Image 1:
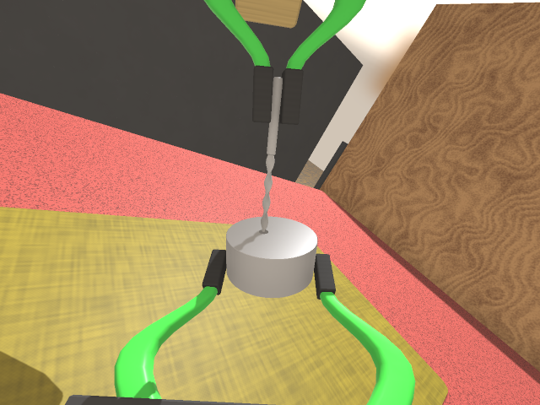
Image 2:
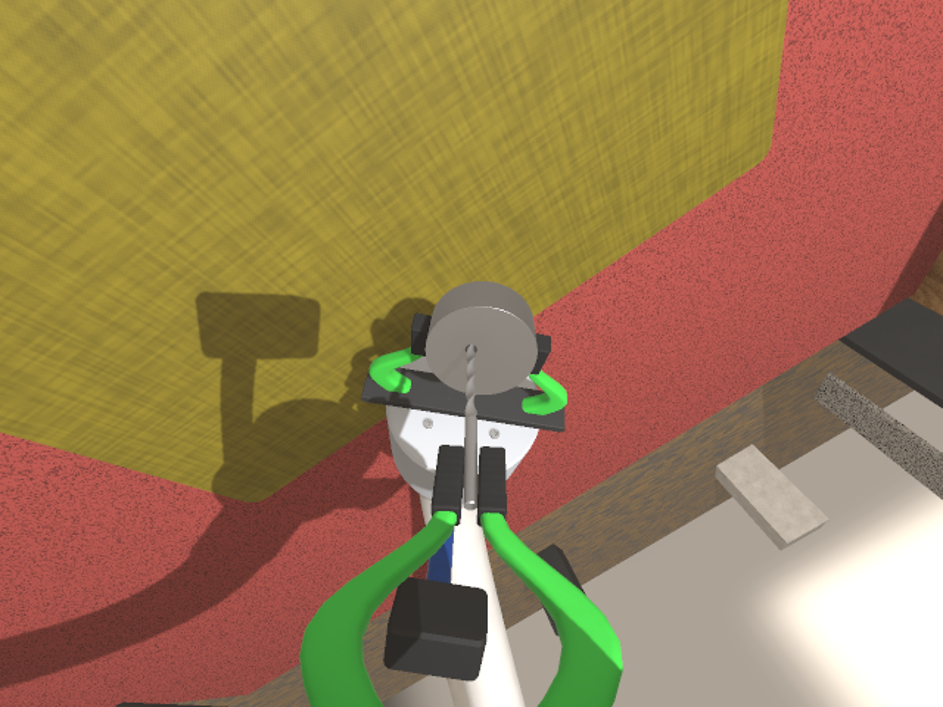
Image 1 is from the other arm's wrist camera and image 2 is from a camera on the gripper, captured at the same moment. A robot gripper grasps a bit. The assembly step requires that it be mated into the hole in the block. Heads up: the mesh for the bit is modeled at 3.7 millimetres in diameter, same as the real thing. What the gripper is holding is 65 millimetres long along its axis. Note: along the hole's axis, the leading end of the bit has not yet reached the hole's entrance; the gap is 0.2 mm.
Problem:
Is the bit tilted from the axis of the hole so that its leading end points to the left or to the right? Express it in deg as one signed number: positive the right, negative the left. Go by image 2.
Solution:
-2

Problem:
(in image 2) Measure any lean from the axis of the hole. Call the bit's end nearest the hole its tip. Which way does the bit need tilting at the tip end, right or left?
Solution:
Right

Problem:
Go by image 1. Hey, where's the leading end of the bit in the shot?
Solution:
(263, 230)

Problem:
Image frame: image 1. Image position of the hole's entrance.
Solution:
(263, 231)

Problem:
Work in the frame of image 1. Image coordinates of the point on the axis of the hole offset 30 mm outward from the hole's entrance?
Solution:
(266, 168)

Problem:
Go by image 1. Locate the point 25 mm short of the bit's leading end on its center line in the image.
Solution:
(268, 178)

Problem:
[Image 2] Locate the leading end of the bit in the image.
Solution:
(471, 347)

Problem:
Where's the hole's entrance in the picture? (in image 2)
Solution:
(471, 349)

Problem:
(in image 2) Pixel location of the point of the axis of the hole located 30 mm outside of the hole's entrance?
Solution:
(466, 407)

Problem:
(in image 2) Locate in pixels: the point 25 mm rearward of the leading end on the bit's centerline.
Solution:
(471, 394)

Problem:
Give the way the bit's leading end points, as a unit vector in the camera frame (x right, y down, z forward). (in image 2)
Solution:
[-0.01, -0.63, 0.78]

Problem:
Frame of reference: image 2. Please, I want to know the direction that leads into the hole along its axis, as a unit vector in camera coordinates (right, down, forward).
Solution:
[0.03, -0.62, 0.78]

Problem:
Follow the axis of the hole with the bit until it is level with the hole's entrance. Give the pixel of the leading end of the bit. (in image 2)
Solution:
(471, 347)

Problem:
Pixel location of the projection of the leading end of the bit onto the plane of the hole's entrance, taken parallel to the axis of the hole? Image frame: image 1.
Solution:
(263, 230)
